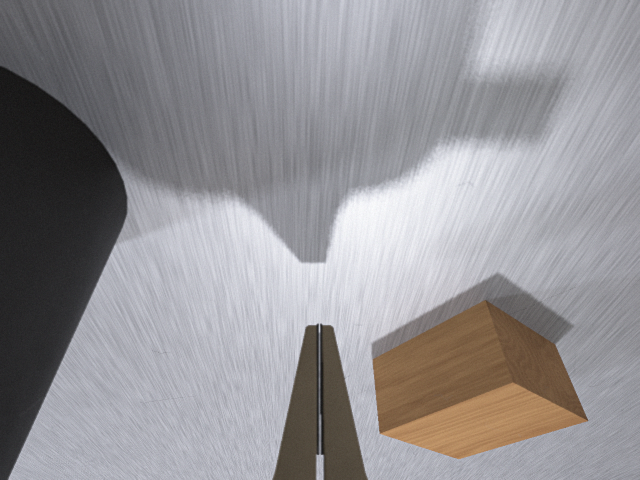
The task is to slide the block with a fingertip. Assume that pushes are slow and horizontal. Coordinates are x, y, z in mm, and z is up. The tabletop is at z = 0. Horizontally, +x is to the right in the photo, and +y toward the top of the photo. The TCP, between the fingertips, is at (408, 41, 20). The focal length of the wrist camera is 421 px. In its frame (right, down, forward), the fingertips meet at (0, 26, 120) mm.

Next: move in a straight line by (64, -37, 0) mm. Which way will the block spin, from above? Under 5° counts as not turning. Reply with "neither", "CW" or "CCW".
CW

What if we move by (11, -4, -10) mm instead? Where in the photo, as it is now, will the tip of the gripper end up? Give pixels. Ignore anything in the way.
(355, 311)

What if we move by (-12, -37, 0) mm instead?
(286, 388)

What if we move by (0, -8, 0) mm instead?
(319, 345)

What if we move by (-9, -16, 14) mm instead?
(289, 404)

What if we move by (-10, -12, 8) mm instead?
(287, 376)
